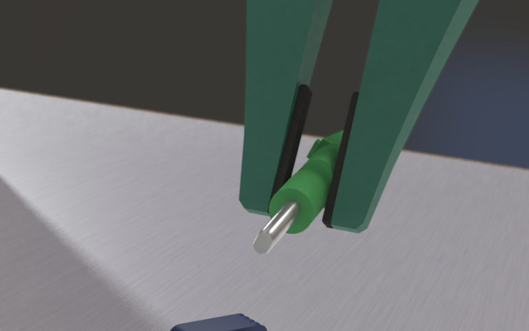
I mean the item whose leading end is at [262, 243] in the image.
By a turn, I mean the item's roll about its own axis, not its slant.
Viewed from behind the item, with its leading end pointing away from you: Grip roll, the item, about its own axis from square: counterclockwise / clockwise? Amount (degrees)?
Counterclockwise, 25°
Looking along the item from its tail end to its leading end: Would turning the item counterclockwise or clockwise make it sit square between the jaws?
Clockwise
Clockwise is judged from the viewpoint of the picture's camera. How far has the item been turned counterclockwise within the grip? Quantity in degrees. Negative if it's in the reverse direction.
-25
